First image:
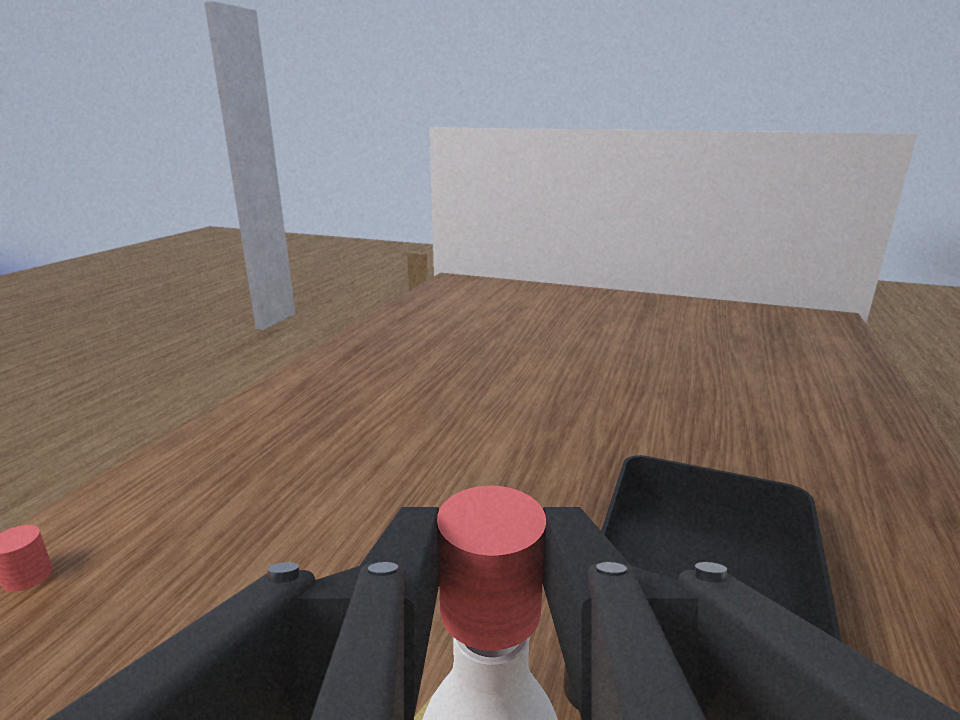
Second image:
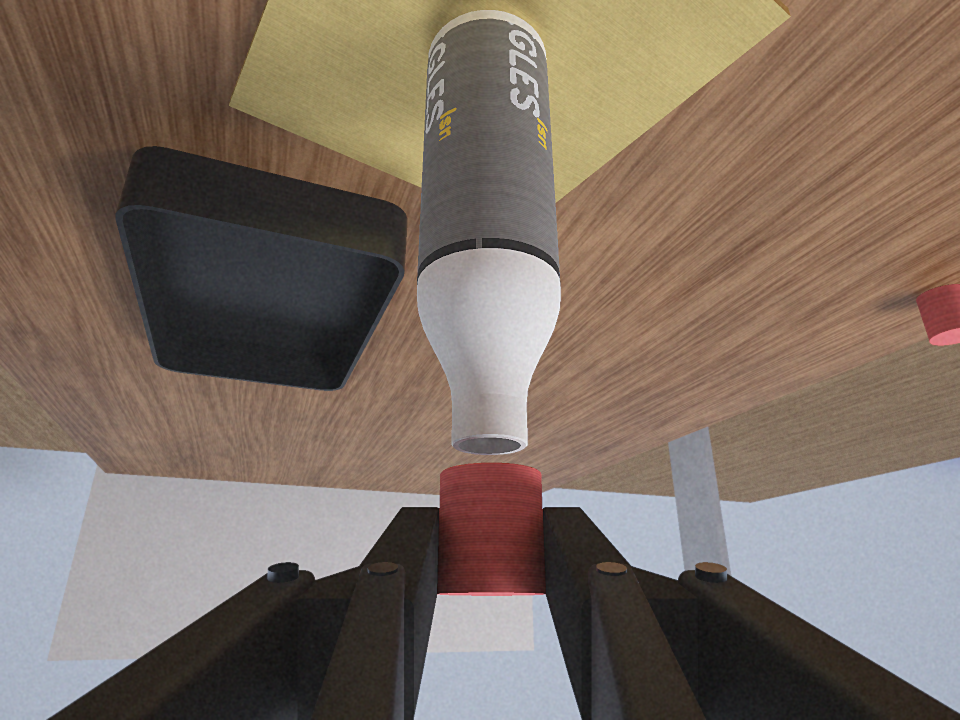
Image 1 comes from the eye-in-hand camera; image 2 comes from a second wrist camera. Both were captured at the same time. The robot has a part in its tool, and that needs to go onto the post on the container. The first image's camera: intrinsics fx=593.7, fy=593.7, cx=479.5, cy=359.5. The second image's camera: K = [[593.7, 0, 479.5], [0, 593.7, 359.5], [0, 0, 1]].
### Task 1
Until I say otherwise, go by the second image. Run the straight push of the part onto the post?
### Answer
Yes. It's lined up and straight, so push it straight on.
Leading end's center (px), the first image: (490, 608)
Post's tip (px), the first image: (491, 630)
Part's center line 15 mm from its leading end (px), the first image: (491, 560)
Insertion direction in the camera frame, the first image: [0.00, 0.92, 0.39]
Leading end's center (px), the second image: (490, 473)
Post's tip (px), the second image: (489, 446)
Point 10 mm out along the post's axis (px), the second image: (489, 486)
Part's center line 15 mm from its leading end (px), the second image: (491, 537)
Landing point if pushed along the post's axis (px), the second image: (490, 446)
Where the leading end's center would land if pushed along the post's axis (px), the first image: (490, 629)
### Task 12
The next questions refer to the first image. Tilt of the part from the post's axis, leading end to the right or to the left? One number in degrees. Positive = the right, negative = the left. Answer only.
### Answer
0
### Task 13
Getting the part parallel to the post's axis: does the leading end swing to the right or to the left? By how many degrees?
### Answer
0°
